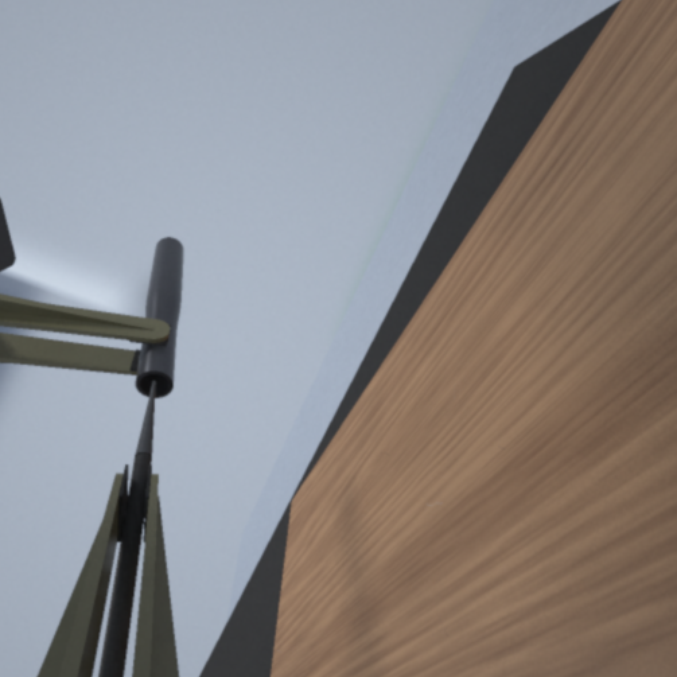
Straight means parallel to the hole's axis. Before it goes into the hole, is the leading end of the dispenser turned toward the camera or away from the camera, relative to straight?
toward
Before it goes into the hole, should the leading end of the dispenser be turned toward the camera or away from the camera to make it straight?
away
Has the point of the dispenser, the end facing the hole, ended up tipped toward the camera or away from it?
Toward the camera
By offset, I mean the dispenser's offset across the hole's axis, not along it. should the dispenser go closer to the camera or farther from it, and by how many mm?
farther from the camera, 8.6 mm
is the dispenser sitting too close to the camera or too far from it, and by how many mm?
too close to the camera, 8.6 mm
